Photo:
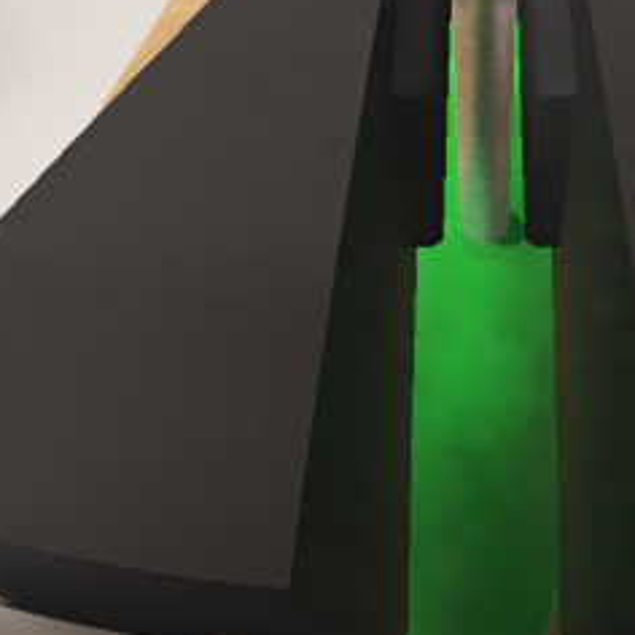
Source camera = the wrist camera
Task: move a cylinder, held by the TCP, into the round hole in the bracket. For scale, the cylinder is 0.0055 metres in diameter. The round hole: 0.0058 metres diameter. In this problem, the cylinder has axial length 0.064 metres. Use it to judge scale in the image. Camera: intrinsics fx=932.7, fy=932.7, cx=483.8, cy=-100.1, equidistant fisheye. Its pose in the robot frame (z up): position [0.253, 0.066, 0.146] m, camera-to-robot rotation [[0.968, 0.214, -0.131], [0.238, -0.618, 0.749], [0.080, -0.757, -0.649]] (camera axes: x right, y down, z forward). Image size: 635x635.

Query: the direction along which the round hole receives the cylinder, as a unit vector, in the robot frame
[0.00, 0.00, -1.00]
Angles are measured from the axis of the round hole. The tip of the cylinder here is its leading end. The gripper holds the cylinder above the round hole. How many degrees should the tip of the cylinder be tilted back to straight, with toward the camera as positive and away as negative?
-2°
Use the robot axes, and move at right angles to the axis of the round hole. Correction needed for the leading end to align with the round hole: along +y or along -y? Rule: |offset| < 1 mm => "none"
+y
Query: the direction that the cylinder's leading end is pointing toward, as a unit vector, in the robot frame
[0.09, -0.02, -1.00]
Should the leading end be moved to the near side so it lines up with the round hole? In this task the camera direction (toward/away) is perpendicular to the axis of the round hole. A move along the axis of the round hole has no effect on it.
no
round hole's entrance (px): (505, 226)
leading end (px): (484, 223)
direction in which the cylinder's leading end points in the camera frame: [0.00, 0.79, 0.62]
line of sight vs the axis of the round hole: 30 degrees
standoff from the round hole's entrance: 8.8 mm
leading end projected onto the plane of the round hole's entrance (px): (478, 258)
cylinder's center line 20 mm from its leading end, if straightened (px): (500, 121)
